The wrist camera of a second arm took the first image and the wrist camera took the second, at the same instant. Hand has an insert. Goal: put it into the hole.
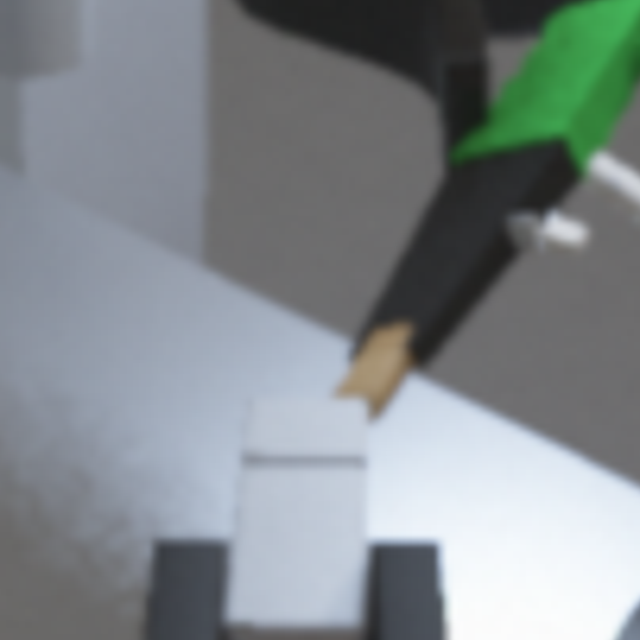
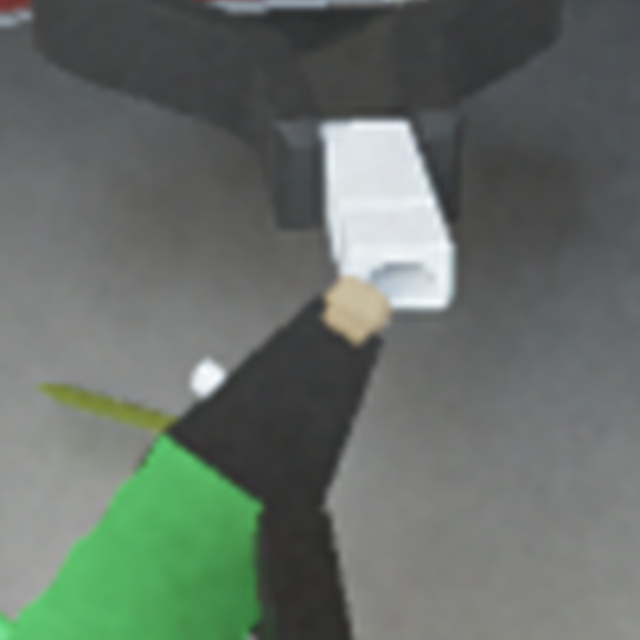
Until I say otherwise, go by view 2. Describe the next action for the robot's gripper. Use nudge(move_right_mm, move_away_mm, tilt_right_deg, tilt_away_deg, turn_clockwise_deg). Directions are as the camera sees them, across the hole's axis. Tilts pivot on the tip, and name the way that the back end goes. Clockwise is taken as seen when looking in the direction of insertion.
nudge(3.3, 1.0, 22, 13, -27)
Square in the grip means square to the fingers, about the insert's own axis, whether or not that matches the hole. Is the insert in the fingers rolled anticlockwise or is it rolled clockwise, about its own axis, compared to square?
clockwise
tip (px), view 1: [353, 411]
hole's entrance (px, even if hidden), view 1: [307, 432]
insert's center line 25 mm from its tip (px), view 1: [470, 237]
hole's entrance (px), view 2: [400, 279]
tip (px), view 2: [365, 295]
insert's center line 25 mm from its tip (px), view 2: [273, 432]
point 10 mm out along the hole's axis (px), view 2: [418, 343]
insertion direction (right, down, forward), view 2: [-0.01, -0.36, 0.93]
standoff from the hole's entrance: 3 mm
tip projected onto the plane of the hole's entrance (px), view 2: [361, 279]
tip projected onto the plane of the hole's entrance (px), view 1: [352, 431]
